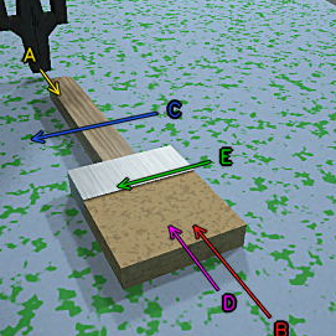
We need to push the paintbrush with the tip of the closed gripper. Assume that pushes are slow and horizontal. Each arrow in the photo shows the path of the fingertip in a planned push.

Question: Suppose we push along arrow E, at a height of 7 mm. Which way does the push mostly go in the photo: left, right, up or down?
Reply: left

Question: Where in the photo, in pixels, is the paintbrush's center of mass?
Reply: (121, 167)

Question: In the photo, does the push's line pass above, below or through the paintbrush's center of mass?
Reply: Below it

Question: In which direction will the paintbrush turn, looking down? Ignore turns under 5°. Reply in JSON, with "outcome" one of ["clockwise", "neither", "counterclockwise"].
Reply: {"outcome": "clockwise"}
